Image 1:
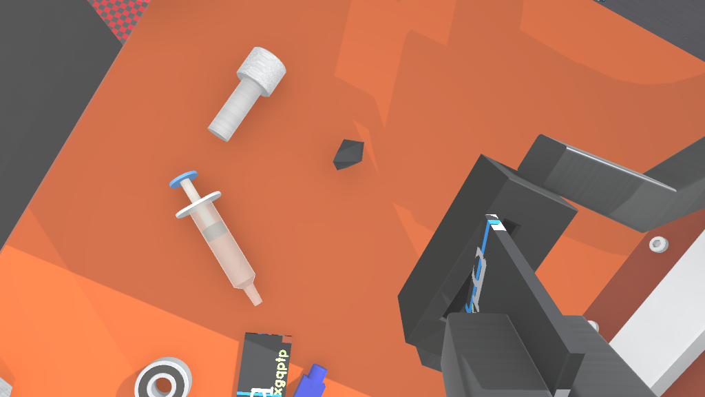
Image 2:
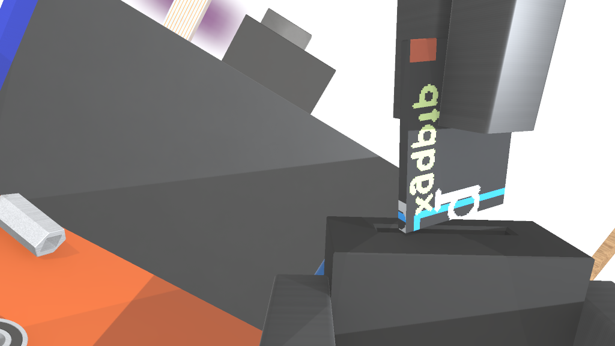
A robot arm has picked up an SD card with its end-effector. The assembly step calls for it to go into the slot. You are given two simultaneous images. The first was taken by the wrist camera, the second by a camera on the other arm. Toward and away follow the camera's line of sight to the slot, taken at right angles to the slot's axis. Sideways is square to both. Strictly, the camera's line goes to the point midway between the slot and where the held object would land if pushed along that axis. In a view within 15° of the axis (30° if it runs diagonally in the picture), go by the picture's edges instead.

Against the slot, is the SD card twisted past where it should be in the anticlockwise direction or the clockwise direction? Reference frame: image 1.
anticlockwise

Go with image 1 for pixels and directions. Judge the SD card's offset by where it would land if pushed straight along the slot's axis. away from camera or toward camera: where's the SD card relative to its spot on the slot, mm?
toward camera, 3 mm

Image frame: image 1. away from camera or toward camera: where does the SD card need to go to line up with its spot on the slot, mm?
away from camera, 3 mm

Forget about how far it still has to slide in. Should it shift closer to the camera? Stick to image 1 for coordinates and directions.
No

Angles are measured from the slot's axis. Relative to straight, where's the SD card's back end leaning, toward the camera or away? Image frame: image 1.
It's leaning away from the camera.

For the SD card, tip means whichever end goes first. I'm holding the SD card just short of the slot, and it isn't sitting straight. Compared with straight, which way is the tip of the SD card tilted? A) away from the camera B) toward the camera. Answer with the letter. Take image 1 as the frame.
B

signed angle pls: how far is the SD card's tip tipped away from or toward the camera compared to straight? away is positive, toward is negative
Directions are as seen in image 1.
-6°
